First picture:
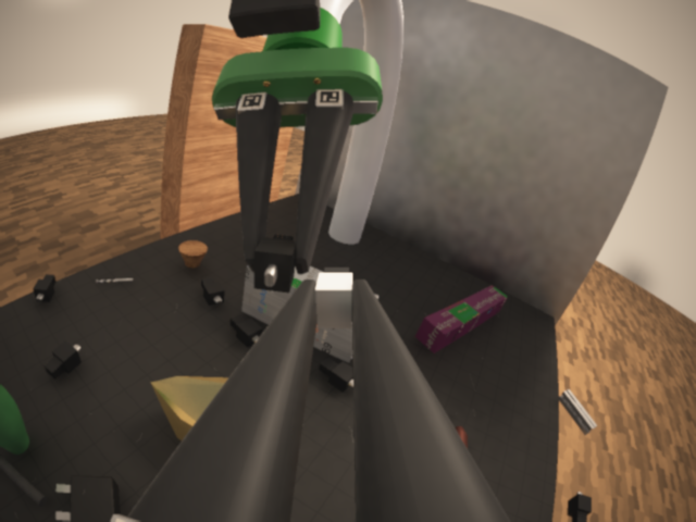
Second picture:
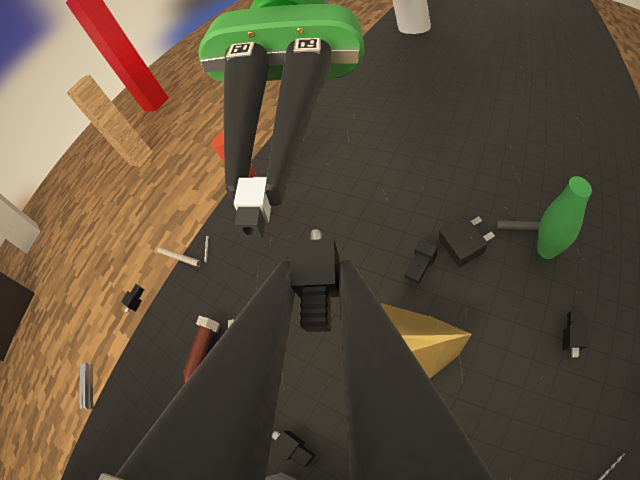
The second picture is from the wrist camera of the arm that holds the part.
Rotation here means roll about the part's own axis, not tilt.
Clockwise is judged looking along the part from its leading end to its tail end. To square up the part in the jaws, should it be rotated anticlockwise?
Yes
